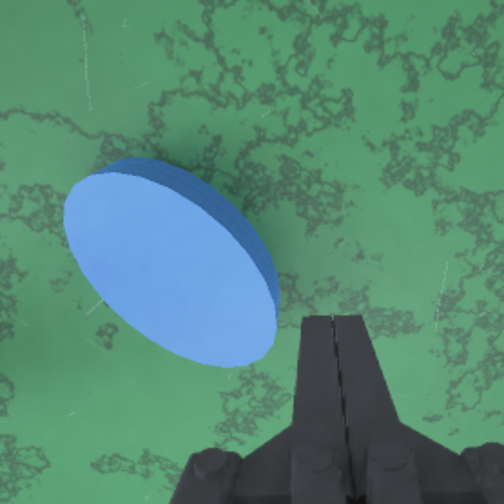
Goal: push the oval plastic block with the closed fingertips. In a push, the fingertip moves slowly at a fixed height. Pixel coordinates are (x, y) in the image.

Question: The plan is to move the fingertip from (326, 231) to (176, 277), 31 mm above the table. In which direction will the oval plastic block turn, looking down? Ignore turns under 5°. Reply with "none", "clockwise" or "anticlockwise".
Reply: clockwise
